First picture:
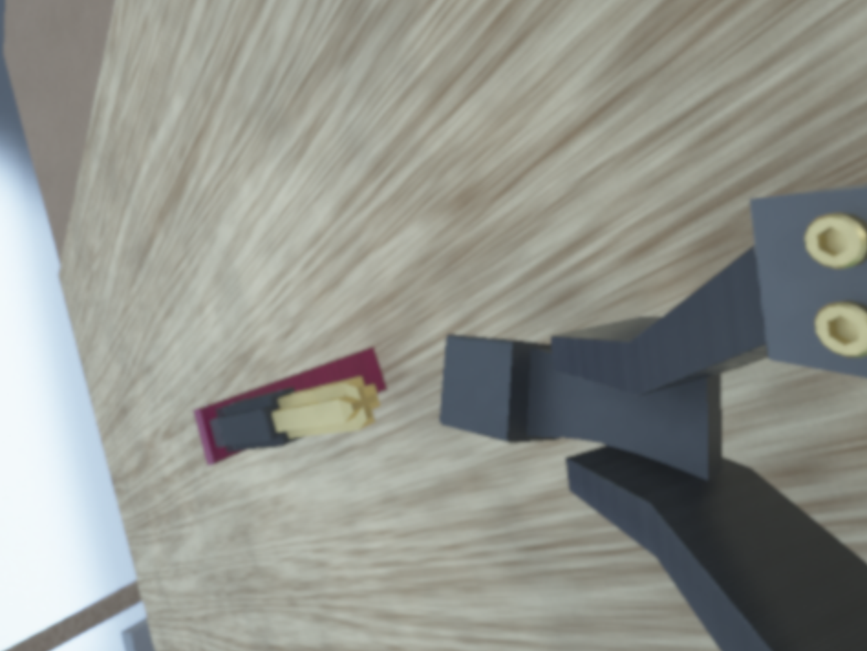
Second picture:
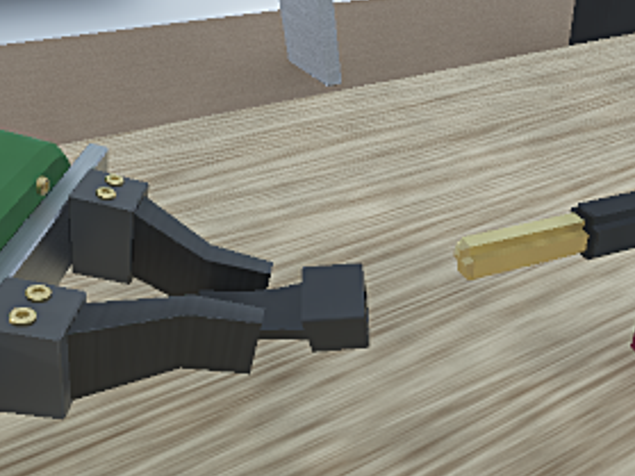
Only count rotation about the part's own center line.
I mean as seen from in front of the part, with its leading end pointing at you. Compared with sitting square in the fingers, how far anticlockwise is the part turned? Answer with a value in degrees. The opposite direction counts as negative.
17
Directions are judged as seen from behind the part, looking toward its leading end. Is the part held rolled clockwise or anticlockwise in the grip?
clockwise
